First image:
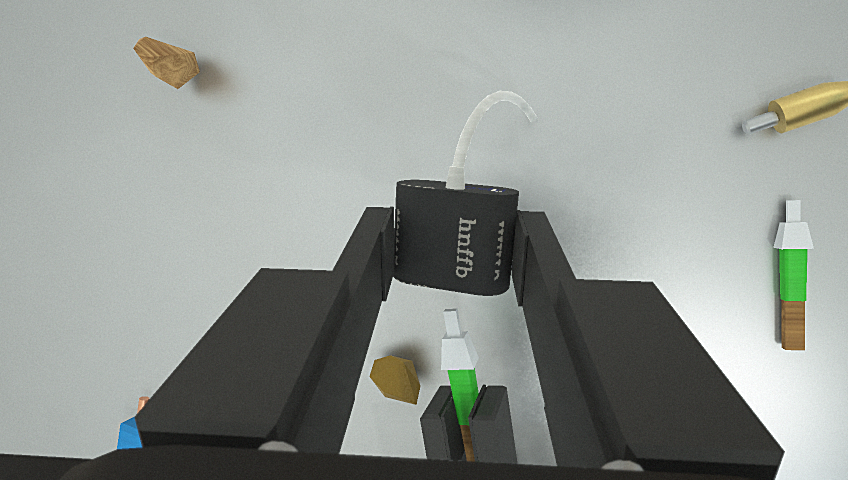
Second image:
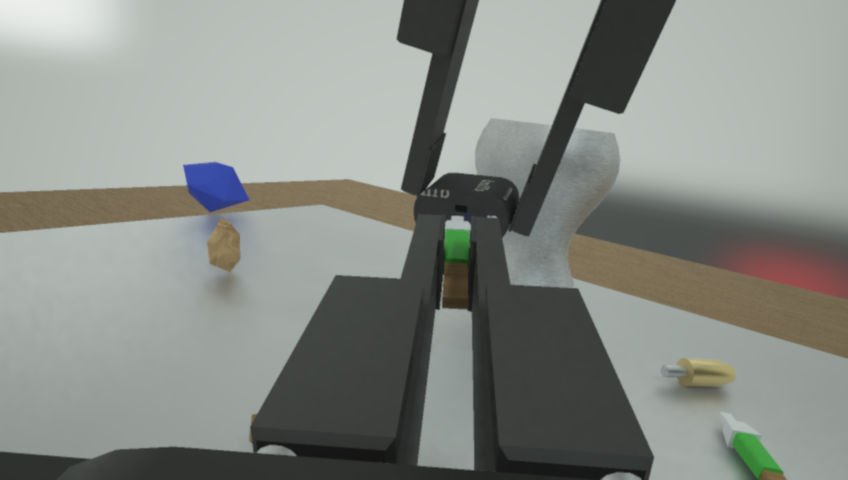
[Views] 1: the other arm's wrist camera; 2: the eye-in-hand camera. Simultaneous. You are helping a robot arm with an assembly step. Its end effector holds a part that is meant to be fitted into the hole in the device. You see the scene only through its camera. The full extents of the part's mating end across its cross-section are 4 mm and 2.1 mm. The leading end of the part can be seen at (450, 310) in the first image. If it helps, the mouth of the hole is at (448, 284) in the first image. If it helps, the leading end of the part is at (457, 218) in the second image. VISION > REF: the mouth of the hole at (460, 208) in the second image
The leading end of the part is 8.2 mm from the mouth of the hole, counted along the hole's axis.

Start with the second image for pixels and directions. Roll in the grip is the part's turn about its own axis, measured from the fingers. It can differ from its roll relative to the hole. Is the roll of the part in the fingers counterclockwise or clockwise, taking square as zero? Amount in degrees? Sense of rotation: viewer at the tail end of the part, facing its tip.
0°
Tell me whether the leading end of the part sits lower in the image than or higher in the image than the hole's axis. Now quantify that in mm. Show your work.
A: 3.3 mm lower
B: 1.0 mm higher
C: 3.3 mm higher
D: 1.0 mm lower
Tip at (457, 218), hole at (460, 208)
Gap along the axis ≈ 8.2 mm
Pushed straight in, it lands at (463, 211)
Its miss has a component of 2.8 px down in the image
Scale that way ≈ 2.67 px/mm
Offset = 2.8 / 2.67 = 1.0 mm
=> D
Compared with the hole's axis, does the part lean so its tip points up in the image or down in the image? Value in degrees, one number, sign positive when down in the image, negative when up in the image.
-4
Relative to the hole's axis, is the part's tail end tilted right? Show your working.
Tip at (457, 218)
50 mm back along its center line: (455, 291)
If it were straight, that would be at (410, 277)
The difference has a component of 43.7 px right
At about 3.79 px/mm, that's 43.7 / 3.79 = 11.5 mm
Its tail end leans asin(11.5 / 50) = 13° that way, so its tip points left
=> yes
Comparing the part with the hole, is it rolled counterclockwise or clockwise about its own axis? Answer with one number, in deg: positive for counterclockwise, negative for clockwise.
0
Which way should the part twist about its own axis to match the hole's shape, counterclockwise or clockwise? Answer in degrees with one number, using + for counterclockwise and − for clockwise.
0
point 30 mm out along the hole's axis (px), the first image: (441, 377)
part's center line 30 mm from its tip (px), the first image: (466, 399)
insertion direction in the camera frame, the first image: [0.06, -0.97, -0.23]
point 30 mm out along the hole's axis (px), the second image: (437, 236)
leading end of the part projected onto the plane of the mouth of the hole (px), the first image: (452, 283)
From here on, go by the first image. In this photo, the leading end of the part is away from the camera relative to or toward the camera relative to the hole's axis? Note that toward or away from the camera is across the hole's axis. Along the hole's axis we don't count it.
away
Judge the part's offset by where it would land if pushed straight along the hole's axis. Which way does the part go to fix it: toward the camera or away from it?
Toward the camera, 0.8 mm.
